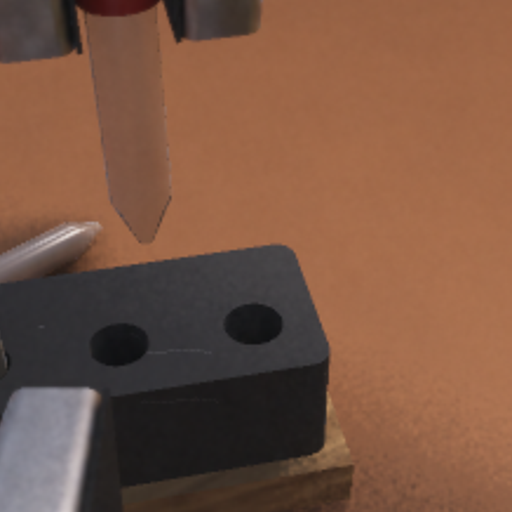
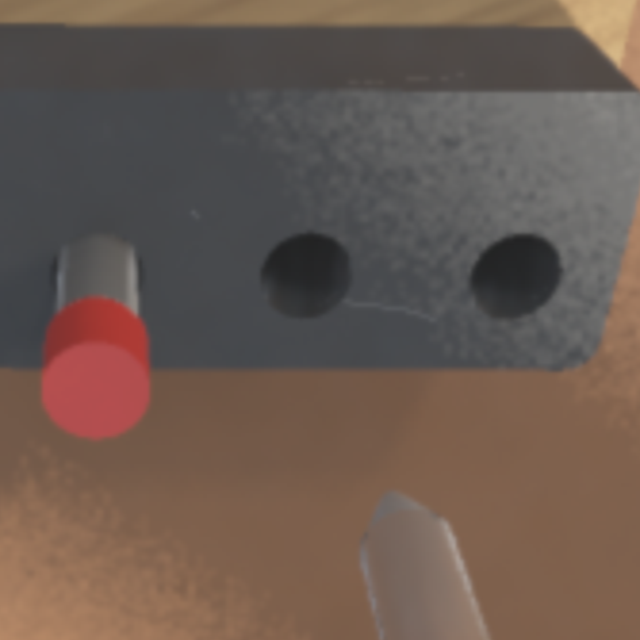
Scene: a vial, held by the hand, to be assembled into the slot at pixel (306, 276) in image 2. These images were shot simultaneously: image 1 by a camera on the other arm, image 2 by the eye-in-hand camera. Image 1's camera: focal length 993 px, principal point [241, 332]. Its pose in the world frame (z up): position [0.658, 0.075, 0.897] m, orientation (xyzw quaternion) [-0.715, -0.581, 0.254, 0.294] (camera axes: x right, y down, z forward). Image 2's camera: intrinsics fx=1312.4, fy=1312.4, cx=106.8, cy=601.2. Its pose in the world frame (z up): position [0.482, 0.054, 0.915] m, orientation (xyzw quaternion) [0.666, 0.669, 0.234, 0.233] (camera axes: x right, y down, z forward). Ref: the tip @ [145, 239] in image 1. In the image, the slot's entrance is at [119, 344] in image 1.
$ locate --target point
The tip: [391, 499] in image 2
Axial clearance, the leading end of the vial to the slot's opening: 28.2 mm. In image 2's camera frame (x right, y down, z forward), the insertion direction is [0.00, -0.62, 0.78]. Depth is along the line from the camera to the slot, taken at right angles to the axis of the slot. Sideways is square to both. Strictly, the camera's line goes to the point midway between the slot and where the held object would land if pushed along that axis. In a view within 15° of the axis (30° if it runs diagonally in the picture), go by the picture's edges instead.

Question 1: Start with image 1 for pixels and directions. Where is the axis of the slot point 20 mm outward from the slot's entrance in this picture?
[104, 248]
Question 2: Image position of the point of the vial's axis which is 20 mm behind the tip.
[131, 111]
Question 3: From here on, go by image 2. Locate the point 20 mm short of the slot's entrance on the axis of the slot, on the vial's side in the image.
[331, 367]
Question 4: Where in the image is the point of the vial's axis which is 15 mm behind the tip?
[421, 598]
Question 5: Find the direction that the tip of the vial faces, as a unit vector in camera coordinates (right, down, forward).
[0.00, -0.62, 0.78]
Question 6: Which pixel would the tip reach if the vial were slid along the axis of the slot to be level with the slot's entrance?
[348, 357]
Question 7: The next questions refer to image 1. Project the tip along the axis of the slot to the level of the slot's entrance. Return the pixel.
[161, 381]
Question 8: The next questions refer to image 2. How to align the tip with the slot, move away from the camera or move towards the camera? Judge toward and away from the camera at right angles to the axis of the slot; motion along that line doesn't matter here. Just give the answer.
Towards
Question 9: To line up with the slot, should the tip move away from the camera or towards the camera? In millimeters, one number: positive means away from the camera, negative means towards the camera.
-10.9
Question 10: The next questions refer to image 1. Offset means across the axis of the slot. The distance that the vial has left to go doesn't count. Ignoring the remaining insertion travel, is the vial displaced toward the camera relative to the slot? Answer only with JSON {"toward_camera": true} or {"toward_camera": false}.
{"toward_camera": true}
